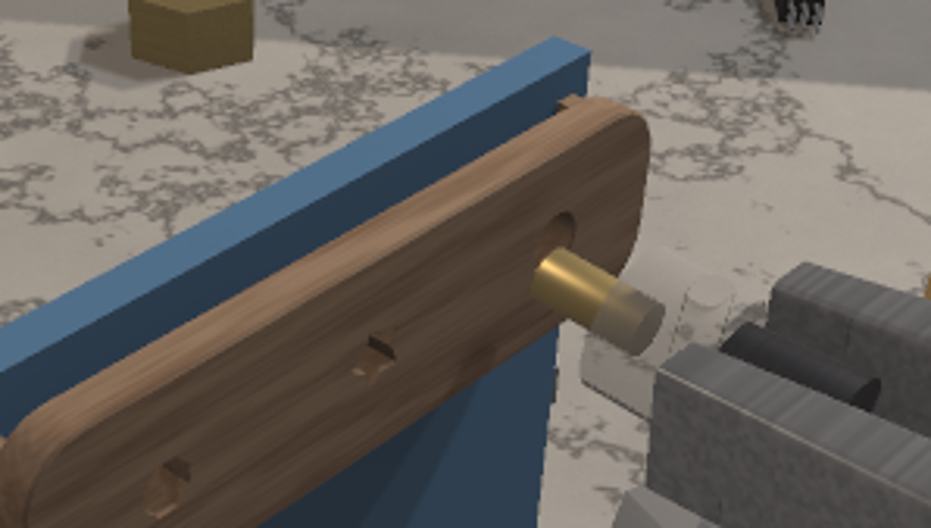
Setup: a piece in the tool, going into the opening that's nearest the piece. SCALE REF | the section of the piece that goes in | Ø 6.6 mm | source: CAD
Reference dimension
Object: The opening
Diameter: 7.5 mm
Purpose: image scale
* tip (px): x=547, y=273
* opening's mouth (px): x=554, y=244
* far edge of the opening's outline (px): x=568, y=251
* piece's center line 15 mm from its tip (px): x=654, y=334
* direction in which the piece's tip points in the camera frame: [-0.77, -0.53, 0.37]
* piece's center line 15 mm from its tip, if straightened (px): x=654, y=323
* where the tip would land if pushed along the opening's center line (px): x=529, y=264
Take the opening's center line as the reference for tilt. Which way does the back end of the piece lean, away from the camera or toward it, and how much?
Away from the camera, 6 degrees.
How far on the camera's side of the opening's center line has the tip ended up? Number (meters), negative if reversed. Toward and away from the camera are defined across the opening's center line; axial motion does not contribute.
+0.0036
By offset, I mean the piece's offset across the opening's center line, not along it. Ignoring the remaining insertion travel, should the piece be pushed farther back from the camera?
Yes.
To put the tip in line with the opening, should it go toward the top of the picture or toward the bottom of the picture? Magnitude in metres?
up, 0.0033 m
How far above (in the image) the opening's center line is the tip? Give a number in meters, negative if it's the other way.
-0.0033
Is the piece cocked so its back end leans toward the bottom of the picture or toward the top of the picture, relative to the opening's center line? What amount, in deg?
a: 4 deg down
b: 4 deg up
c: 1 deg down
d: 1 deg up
a
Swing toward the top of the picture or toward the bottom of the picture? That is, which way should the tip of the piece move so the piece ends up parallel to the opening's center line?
down
